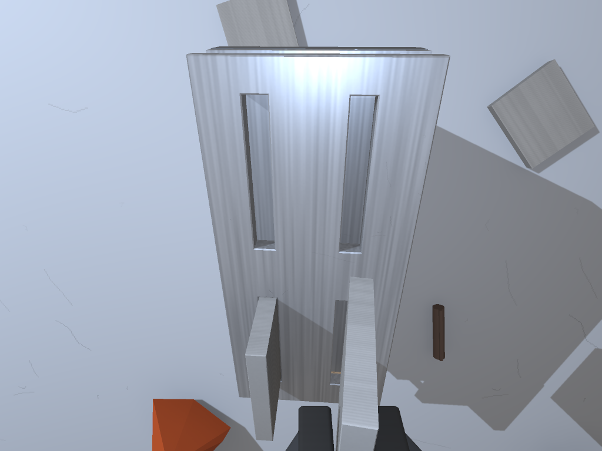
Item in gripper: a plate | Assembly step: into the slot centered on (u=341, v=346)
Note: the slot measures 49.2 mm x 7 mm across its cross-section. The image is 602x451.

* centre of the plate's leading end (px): [354, 337]
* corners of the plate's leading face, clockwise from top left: [350, 276], [373, 278], [358, 385], [339, 383]
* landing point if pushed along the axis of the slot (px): [351, 299]
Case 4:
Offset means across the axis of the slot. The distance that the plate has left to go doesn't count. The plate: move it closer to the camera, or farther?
Farther
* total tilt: 5.4°
